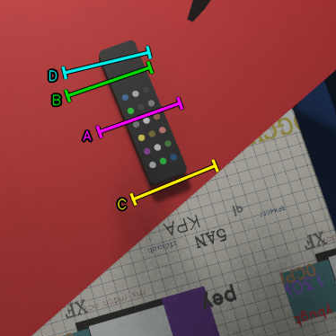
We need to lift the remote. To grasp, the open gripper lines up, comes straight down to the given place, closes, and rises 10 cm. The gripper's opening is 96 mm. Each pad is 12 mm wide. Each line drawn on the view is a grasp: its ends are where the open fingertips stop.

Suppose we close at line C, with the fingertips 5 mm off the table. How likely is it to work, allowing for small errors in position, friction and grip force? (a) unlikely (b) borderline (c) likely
a
